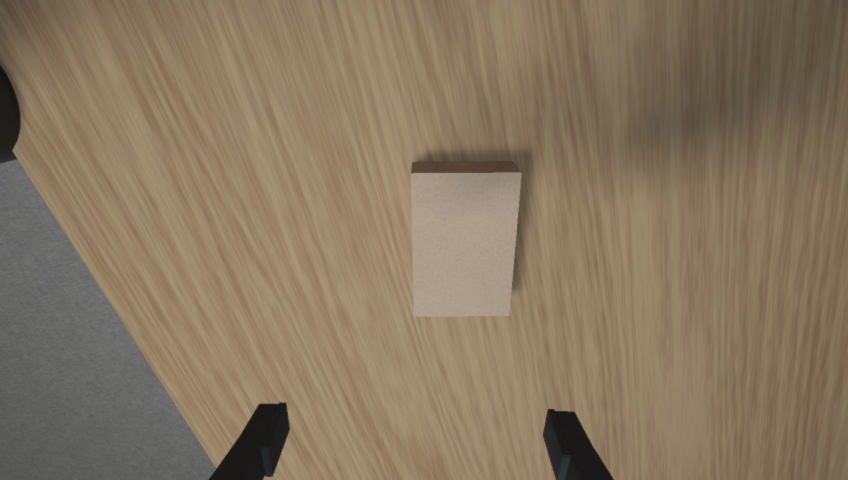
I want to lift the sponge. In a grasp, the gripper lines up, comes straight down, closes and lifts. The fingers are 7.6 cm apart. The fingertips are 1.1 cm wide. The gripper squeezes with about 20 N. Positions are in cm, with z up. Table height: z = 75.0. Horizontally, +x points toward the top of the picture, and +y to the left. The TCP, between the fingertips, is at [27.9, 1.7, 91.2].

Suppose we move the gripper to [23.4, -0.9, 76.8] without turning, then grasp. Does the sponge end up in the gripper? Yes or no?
Yes

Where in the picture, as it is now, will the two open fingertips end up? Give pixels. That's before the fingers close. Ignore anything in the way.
[403, 293] and [520, 296]

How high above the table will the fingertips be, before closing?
1.8 cm

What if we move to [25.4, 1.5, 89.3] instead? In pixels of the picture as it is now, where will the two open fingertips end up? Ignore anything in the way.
[319, 426] and [530, 432]

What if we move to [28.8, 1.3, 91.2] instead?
[300, 393] and [563, 400]
